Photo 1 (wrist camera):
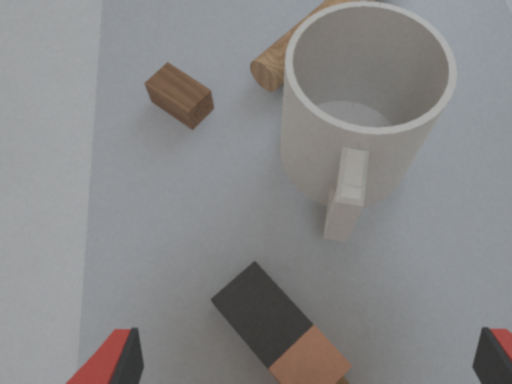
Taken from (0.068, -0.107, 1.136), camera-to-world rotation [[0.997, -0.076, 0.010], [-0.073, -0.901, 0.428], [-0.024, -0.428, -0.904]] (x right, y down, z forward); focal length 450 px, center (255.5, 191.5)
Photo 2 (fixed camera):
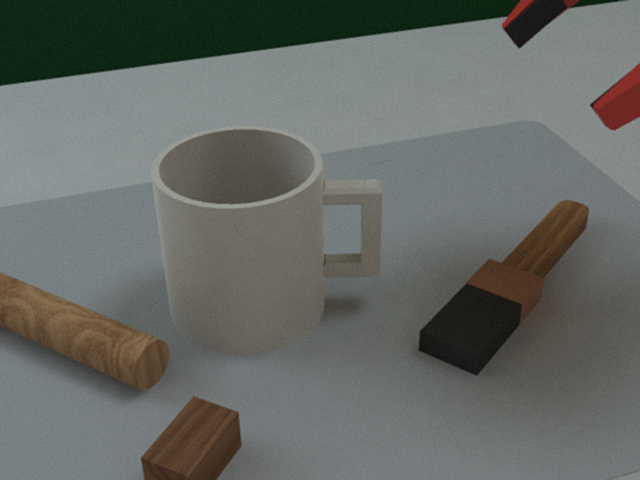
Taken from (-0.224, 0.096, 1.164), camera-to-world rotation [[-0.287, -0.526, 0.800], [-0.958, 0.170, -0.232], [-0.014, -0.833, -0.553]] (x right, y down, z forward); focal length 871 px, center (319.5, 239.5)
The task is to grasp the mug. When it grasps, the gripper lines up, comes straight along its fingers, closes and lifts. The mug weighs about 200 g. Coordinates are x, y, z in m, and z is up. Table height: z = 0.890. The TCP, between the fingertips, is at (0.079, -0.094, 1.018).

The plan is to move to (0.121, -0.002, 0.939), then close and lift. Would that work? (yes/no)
yes
